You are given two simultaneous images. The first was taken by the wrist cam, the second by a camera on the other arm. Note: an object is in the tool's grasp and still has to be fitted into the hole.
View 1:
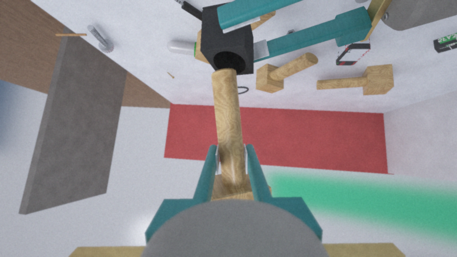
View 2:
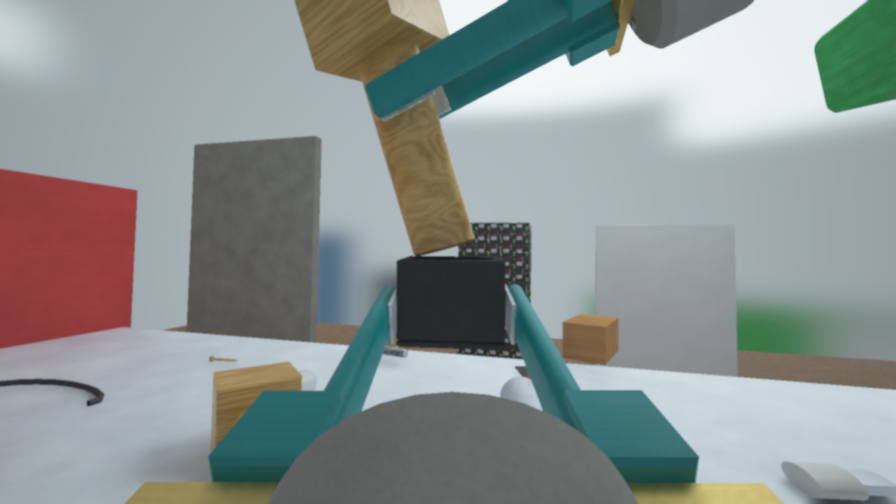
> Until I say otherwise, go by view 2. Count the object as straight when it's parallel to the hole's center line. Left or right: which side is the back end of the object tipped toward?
Left
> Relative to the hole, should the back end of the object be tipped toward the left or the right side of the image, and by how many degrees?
Toward the right side, 17 degrees
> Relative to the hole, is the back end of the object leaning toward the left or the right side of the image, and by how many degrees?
Toward the left side, 17 degrees
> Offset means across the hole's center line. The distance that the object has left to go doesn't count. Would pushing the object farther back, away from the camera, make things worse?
Yes
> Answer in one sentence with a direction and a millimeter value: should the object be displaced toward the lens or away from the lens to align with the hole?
It should be displaced 7.3 mm toward the lens.
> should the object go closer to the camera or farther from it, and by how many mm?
closer to the camera, 7.3 mm
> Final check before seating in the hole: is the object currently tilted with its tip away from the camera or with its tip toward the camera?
It is tilted with its tip 2° away from the camera.
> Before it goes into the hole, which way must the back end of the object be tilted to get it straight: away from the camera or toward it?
The back end must be tilted 2° away from the camera.
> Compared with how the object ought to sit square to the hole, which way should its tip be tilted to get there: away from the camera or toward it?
Toward it
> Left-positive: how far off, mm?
4.3 mm
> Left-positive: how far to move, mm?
-4.3 mm
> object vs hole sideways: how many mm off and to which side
4.3 mm, left
